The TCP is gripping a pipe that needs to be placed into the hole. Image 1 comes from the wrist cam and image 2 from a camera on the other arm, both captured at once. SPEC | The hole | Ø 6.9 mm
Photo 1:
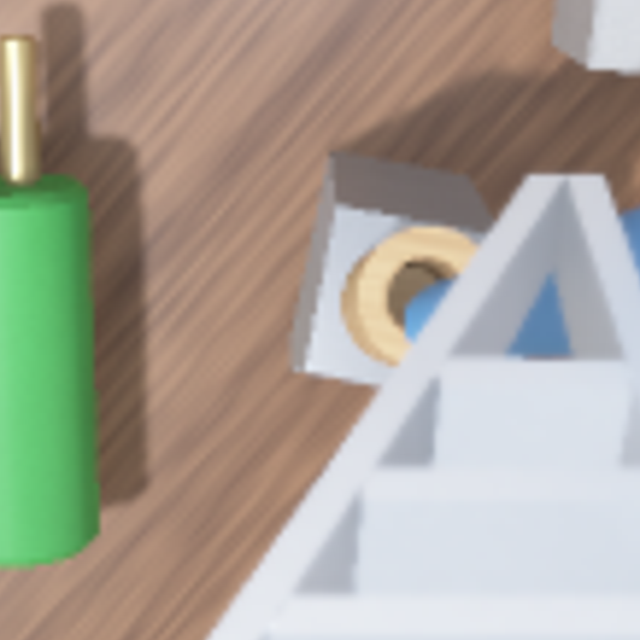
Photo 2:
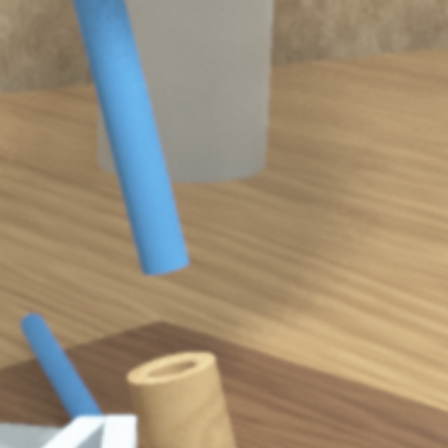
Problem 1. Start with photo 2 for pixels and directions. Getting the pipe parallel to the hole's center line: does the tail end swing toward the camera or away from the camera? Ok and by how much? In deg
0°
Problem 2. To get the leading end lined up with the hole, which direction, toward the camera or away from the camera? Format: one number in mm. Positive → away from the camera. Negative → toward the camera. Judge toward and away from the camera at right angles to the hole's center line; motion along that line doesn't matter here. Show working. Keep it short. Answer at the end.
Leading end at [165, 267], hole at [171, 367]
Gap along the axis ≈ 13.7 mm
Pushed straight in, it lands at [189, 364]
Its miss has a component of 1.5 px toward the camera
Scale that way ≈ 1.94 px/mm
Offset = 1.5 / 1.94 = 0.8 mm
So: 0.8
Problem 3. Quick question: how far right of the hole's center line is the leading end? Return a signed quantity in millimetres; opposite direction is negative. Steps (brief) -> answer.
Leading end at [165, 267], hole at [171, 367]
Gap along the axis ≈ 13.7 mm
Pushed straight in, it lands at [189, 364]
Its miss has a component of 18.2 px right
Scale that way ≈ 7.36 px/mm
Offset = 18.2 / 7.36 = 2.5 mm
So: 2.5
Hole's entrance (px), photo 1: [428, 297]
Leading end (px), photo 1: [444, 323]
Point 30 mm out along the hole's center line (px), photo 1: [478, 282]
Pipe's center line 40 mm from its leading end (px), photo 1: [536, 304]
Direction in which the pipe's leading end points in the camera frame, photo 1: [0.00, 0.07, 1.00]
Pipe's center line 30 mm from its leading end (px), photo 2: [108, 39]
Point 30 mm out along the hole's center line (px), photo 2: [117, 150]
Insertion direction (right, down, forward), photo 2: [0.22, 0.92, 0.33]
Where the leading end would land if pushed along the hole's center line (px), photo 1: [424, 326]
